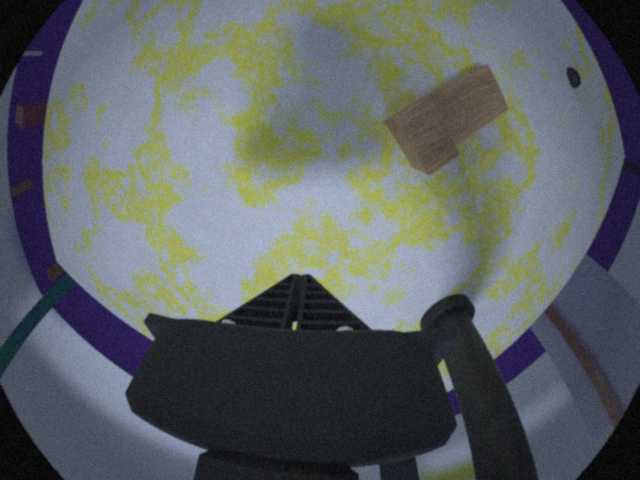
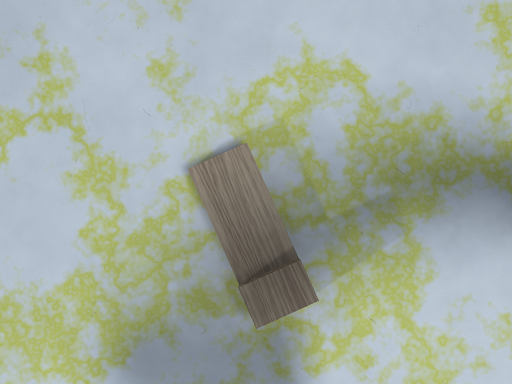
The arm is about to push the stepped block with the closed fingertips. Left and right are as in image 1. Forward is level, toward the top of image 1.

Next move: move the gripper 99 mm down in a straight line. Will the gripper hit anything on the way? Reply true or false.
false
